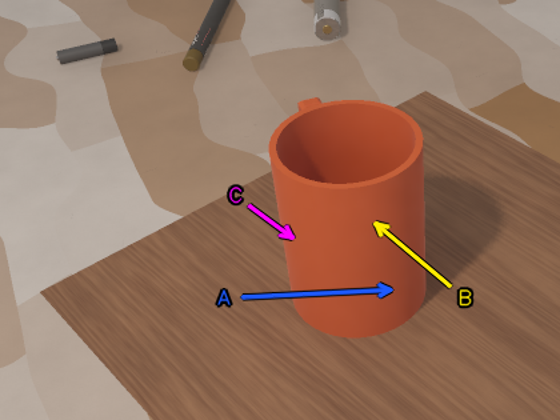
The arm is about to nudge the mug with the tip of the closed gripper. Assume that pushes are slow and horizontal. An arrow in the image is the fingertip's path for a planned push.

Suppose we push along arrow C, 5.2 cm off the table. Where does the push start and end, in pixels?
From [249, 206] to [292, 237]

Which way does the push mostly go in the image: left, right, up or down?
right

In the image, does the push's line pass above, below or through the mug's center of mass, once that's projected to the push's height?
Below it

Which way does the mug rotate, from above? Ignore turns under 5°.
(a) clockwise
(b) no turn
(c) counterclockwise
c
